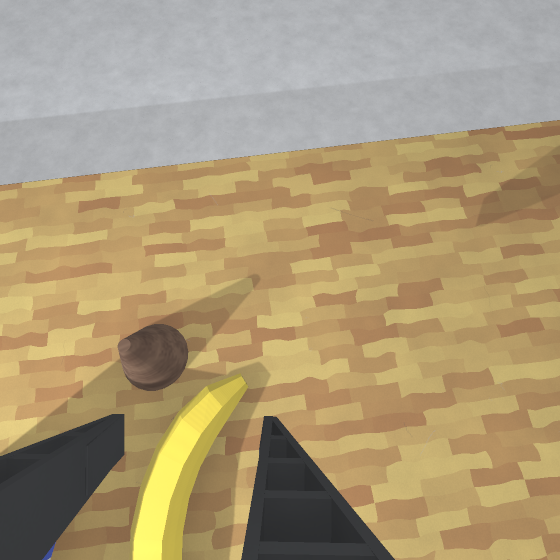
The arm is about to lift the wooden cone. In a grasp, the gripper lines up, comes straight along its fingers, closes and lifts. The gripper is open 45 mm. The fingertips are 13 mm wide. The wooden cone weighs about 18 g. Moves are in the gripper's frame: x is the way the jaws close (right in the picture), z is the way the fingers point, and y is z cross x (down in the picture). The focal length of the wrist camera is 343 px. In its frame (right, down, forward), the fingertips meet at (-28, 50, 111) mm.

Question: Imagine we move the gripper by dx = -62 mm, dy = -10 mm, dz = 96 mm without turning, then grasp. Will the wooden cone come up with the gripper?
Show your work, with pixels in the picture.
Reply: Open fingertips: (97, 342) and (171, 343)
Their height above the table: 31 mm
Way in: clear.
The fingers overlap it by 20 mm from their tips.
Width at the pads: 22 mm
Once gripped, the pads press on it about 25° from head-on.
Weight: about 18 g
Center of mass: (147, 353)
The pads can hold that.
Answer: Yes

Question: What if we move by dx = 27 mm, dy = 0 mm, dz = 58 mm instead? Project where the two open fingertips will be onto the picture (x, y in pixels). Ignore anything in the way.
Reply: (234, 380) and (325, 382)

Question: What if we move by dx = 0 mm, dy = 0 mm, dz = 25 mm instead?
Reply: (153, 405) and (267, 407)
